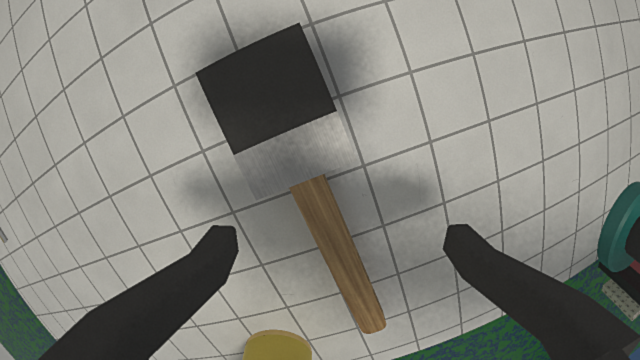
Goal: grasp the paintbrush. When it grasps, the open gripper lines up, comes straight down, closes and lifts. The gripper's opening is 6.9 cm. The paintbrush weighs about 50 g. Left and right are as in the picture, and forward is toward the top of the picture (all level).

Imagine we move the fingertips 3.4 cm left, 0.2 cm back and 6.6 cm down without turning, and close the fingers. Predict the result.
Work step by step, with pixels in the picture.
Open fingertips: (205, 177) and (333, 178)
Their height above the table: 0.5 cm
Way in: clear.
The fingers overlap it by 0.8 cm from their tips.
Width at the pads: 4.1 cm
Once gripped, the pads press on it about 20° from head-on.
Weight: about 50 g
Center of mass: (306, 179), 0.8 cm horizontally from the middle of where it's gripped
The pads can hold that.
Answer: It's held firmly, and lifts cleanly.

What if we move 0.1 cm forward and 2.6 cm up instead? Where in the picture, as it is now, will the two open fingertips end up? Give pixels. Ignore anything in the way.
(215, 290) and (478, 283)

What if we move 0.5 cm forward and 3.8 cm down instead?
(256, 184) and (413, 185)
